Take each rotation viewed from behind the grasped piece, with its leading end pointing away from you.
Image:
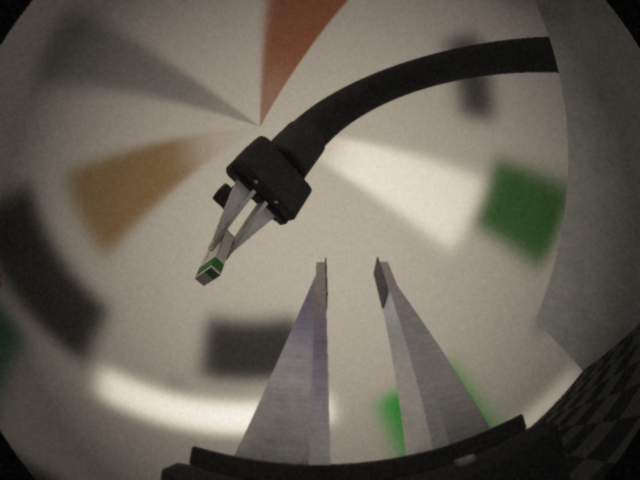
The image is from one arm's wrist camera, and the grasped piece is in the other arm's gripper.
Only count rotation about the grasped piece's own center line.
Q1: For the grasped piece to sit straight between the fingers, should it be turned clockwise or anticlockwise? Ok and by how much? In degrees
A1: Clockwise, 5 deg
